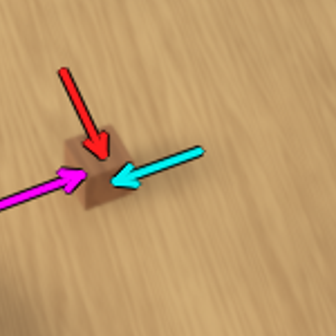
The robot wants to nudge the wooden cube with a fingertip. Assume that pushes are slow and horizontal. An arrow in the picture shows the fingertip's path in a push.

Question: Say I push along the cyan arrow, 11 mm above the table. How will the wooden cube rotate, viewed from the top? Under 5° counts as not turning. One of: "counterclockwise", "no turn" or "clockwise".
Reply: clockwise
